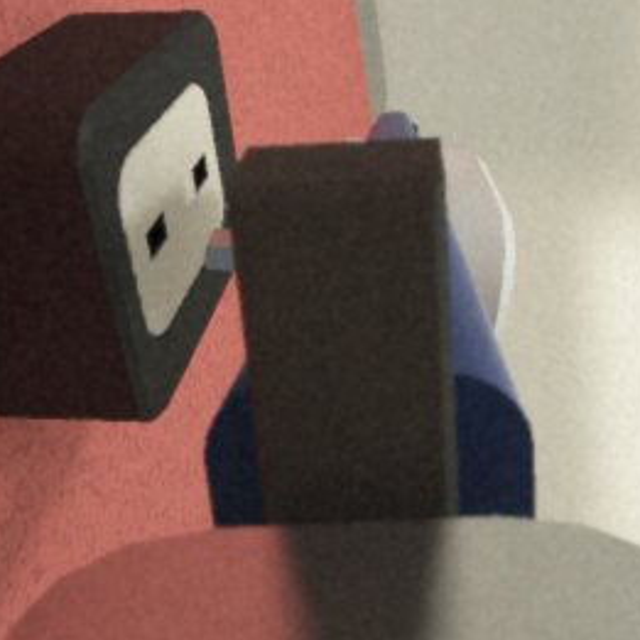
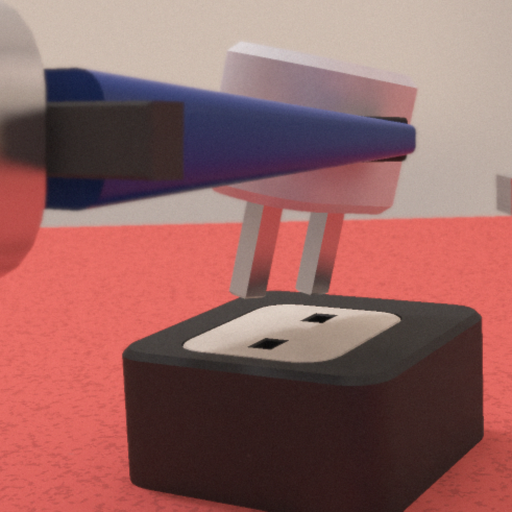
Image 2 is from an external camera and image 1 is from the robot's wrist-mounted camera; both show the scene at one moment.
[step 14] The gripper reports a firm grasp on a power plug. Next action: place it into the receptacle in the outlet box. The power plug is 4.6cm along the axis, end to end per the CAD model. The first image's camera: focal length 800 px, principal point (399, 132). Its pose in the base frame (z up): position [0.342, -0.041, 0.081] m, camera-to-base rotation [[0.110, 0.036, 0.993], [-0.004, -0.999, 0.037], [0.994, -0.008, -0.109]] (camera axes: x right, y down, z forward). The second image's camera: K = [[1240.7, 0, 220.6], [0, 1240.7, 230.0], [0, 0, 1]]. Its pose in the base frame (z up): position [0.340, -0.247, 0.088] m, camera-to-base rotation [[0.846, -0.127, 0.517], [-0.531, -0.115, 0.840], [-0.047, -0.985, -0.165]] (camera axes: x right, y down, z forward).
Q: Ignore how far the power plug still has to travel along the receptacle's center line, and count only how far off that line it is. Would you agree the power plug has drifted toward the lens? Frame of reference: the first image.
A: Yes

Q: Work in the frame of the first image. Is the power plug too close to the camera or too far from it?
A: Too close
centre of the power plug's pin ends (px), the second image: (280, 294)
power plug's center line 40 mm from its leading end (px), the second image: (321, 92)
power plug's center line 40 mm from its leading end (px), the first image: (451, 239)
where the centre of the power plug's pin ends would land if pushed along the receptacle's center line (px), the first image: (169, 218)

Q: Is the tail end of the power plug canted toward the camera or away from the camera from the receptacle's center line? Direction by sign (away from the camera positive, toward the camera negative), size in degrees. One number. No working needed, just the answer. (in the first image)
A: 13

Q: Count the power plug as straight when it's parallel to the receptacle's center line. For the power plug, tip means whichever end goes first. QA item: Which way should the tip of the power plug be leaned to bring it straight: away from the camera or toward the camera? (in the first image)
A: The tip should be leaned 13° away from the camera.

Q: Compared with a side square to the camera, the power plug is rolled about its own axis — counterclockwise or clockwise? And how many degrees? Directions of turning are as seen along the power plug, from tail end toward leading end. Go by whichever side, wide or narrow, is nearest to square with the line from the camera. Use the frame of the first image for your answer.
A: counterclockwise, 25°
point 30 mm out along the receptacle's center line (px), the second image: (288, 181)
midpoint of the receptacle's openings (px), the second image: (294, 330)
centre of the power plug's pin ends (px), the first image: (218, 219)

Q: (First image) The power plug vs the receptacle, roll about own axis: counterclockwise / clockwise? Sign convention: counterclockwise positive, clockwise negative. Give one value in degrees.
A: -8

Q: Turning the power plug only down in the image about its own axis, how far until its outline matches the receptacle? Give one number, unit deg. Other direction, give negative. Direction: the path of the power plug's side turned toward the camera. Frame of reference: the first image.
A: 8
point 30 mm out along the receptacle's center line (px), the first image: (348, 202)

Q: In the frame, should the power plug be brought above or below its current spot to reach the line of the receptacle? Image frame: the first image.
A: Above

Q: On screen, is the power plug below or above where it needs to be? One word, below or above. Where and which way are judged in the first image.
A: below
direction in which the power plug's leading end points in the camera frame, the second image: [-0.19, 0.97, 0.13]
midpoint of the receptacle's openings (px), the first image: (180, 202)

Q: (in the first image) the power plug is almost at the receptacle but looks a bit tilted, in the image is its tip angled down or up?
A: its tip is angled up.

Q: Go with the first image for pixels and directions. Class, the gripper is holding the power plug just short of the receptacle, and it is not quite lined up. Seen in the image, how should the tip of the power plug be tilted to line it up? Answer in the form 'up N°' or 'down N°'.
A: down 5°
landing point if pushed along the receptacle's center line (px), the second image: (282, 337)
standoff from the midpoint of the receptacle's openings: 8.6 mm

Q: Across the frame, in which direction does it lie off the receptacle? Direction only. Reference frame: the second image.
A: left

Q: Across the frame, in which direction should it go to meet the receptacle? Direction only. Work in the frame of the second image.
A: right
